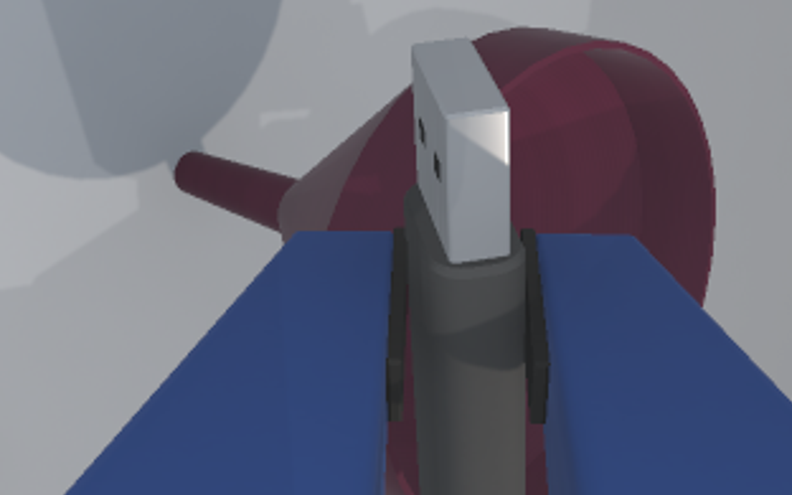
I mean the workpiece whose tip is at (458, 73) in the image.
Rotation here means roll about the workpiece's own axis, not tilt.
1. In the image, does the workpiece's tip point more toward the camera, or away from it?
Toward
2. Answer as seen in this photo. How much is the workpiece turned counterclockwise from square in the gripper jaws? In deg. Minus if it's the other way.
12
